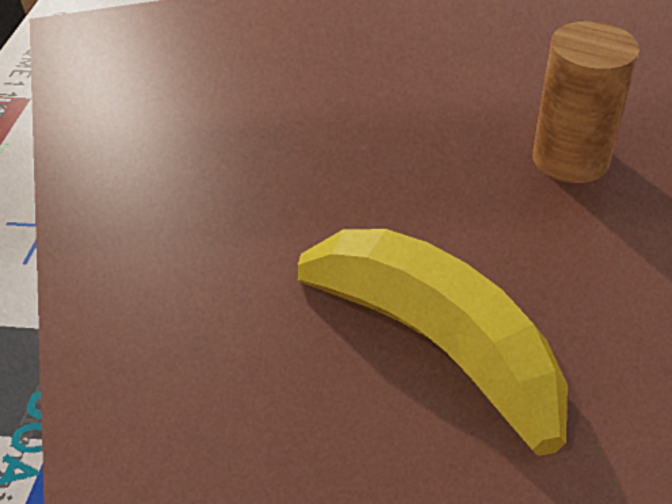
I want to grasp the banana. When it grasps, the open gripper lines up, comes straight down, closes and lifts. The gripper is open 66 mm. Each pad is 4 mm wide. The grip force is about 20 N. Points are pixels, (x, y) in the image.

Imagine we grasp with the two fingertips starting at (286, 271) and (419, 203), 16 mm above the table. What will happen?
It slips out of the fingers as they lift.
